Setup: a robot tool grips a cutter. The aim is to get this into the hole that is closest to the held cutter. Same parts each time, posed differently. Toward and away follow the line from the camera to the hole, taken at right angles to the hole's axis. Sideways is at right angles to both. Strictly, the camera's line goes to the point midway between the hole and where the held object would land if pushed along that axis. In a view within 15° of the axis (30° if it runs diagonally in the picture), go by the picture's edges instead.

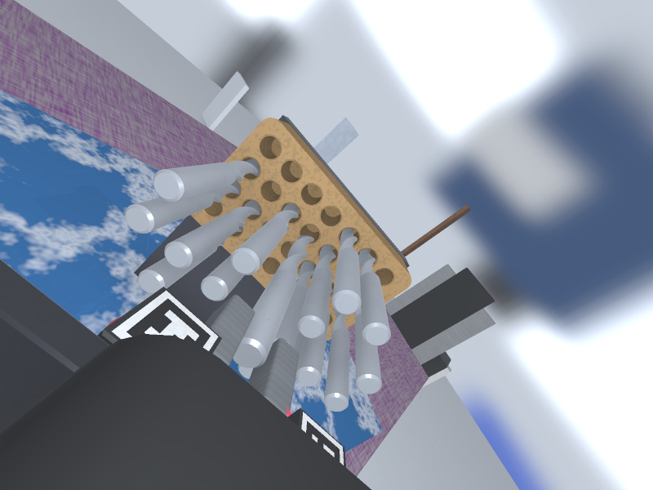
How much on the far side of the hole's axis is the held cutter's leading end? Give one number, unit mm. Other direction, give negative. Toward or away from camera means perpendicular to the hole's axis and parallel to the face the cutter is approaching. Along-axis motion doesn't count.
3
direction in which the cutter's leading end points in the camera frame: [0.09, -0.34, 0.93]

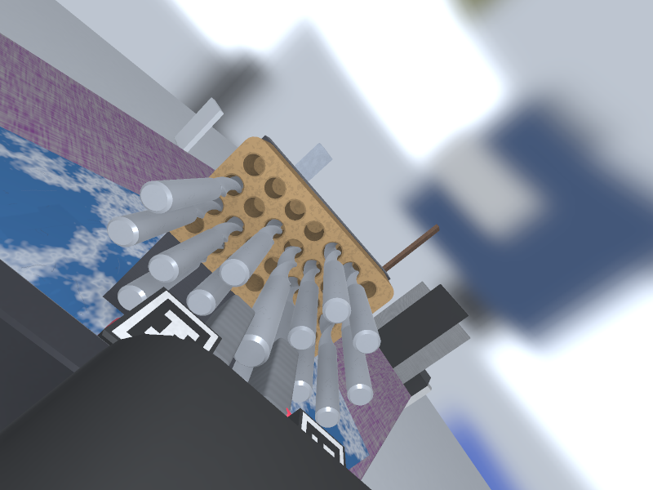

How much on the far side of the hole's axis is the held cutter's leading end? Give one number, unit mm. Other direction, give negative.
0
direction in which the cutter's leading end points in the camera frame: [0.00, -0.27, 0.96]

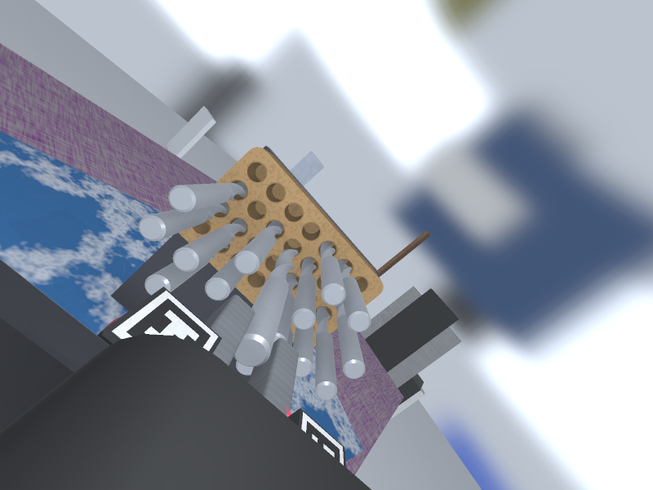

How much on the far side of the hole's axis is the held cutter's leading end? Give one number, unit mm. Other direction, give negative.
-2
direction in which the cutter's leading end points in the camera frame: [-0.02, -0.25, 0.97]

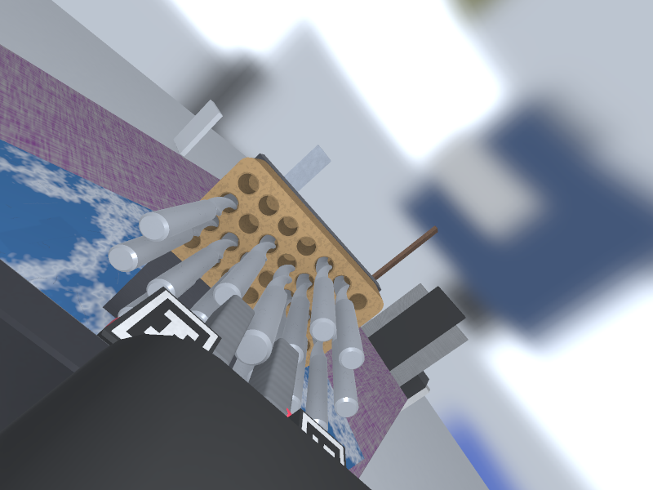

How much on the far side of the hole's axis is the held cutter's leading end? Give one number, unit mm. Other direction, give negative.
1
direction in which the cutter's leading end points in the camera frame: [-0.05, -0.13, 0.99]
